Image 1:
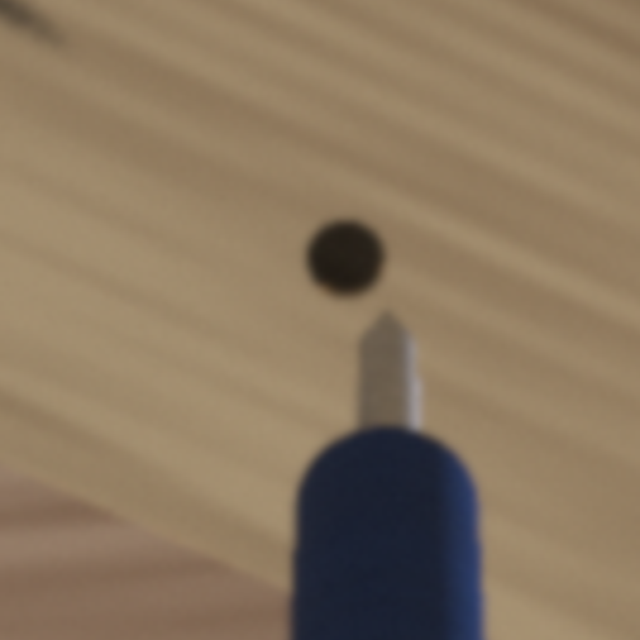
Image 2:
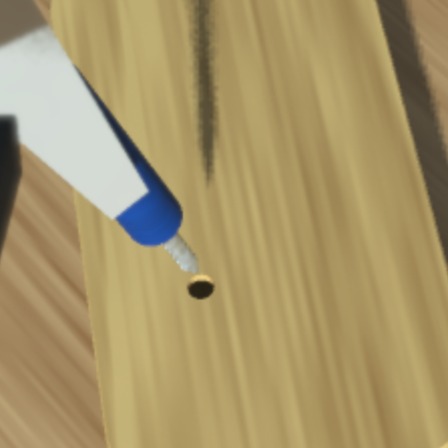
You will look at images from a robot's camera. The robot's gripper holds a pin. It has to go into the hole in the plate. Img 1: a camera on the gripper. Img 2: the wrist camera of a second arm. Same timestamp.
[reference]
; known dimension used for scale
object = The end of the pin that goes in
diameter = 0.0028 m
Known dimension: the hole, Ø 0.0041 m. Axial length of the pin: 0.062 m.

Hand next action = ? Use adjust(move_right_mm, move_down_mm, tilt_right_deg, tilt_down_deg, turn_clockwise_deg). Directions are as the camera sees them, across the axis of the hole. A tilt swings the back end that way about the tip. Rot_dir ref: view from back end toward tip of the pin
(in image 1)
adjust(-1.7, -1.1, 2, -13, 0)
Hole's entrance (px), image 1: (345, 259)
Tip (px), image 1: (386, 313)
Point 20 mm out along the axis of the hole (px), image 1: (359, 338)
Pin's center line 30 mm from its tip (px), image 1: (386, 617)
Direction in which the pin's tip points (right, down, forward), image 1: [0.00, -0.49, 0.87]
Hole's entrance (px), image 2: (200, 286)
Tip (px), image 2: (197, 272)
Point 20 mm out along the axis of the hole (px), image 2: (190, 222)
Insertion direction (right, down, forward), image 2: [0.02, 0.57, 0.82]
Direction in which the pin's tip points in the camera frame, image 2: [0.23, 0.47, 0.85]
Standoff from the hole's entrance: 9 mm
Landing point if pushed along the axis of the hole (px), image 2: (201, 299)
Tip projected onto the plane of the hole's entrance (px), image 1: (379, 279)
